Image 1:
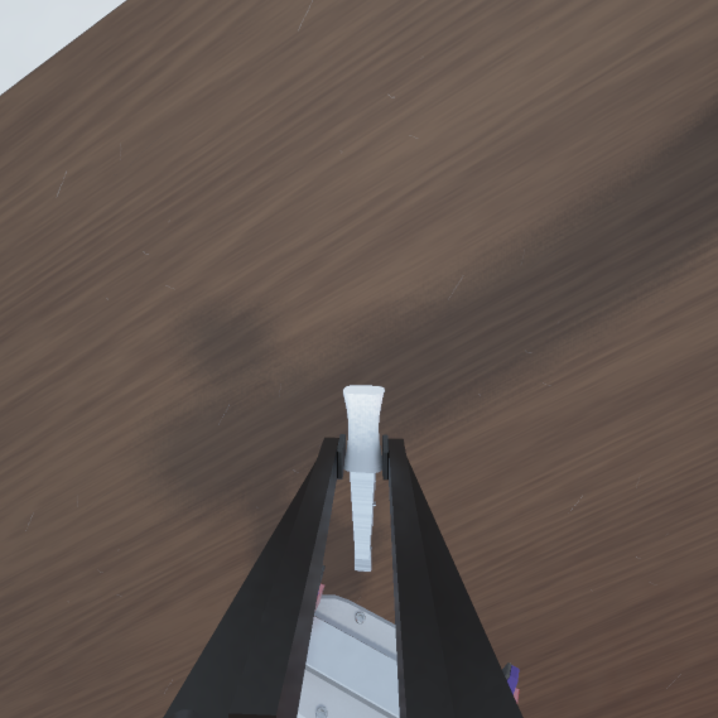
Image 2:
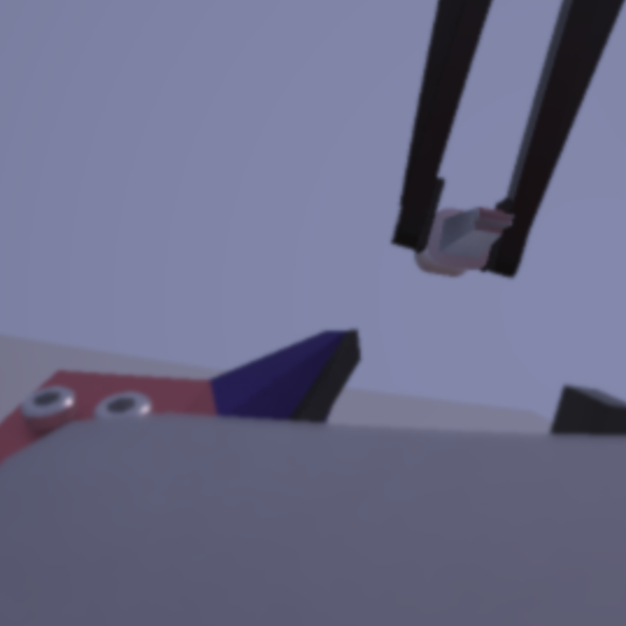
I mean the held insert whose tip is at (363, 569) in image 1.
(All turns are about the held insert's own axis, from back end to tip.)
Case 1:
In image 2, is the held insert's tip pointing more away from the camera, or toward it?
toward
